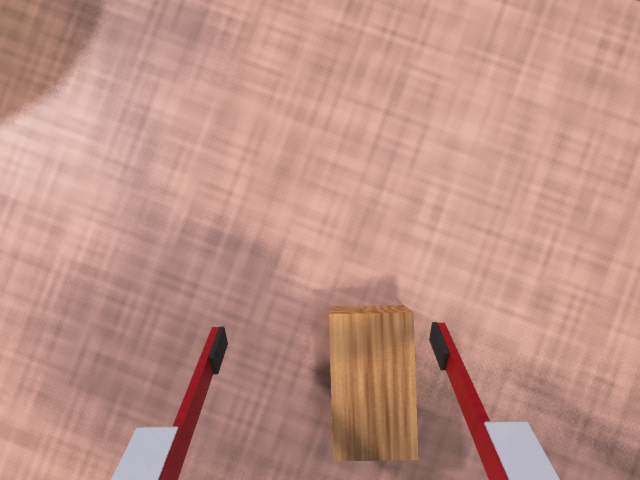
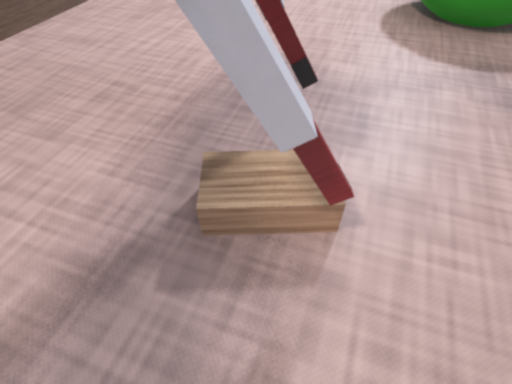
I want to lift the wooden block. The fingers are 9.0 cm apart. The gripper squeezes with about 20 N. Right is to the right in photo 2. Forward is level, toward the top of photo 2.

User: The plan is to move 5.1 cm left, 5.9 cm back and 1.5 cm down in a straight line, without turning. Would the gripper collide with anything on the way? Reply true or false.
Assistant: true
